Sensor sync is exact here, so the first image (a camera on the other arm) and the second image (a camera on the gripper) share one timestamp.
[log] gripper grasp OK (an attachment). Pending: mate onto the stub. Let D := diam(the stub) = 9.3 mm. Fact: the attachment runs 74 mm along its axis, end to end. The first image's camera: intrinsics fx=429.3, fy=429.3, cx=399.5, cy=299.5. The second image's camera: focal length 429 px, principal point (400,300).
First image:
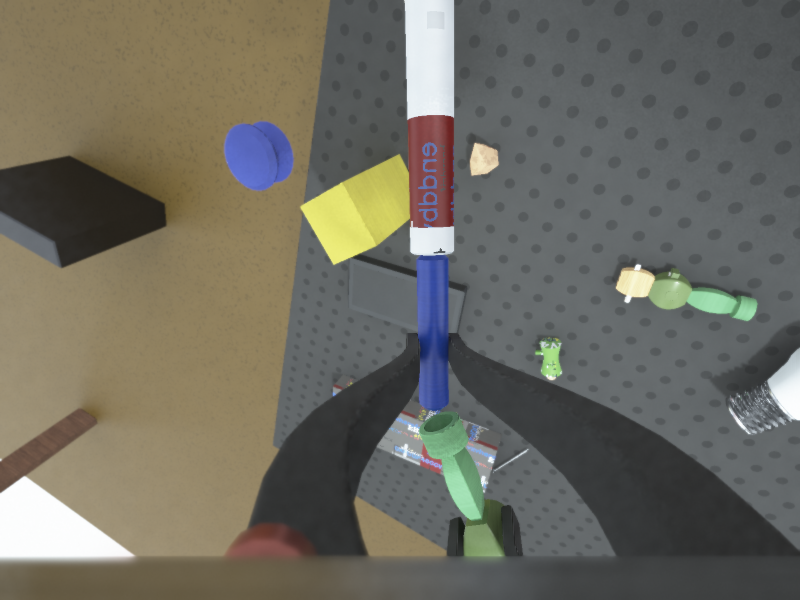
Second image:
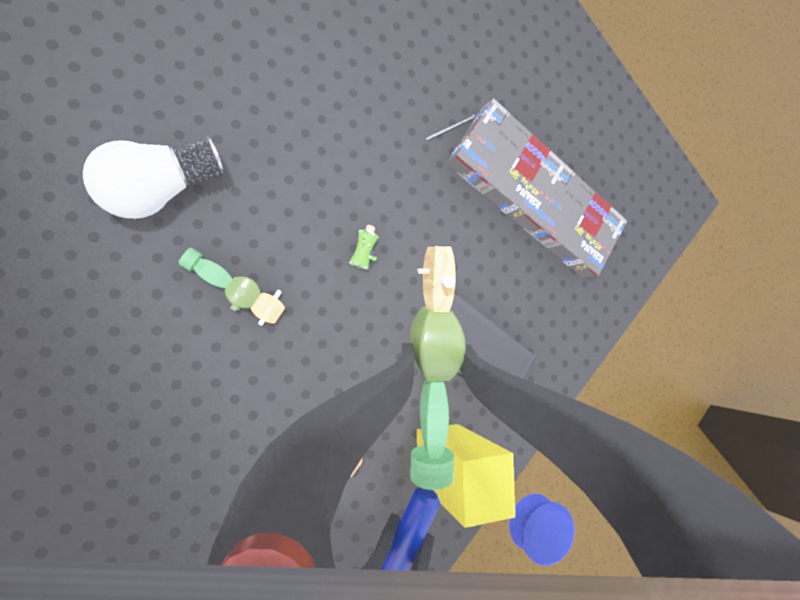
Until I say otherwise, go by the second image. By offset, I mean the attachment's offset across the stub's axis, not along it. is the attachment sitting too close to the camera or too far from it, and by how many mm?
too close to the camera, 1 mm

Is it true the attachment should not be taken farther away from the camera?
No

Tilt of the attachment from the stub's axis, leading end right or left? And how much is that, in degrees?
right, 21°

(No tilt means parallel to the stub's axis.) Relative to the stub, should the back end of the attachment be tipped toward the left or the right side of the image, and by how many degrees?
Toward the right side, 21 degrees
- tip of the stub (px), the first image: (434,406)
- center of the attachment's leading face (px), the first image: (438,422)
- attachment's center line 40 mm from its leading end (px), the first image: (484,527)
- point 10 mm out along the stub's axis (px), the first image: (434,435)
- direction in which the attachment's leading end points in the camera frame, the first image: [-0.40, -0.91, -0.14]
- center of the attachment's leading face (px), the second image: (431,478)
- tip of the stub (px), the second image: (429,492)
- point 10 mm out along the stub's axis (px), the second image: (441,466)
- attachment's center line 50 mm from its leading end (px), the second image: (436,325)
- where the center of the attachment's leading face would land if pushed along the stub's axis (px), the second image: (425,492)
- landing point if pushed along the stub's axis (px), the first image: (438,407)
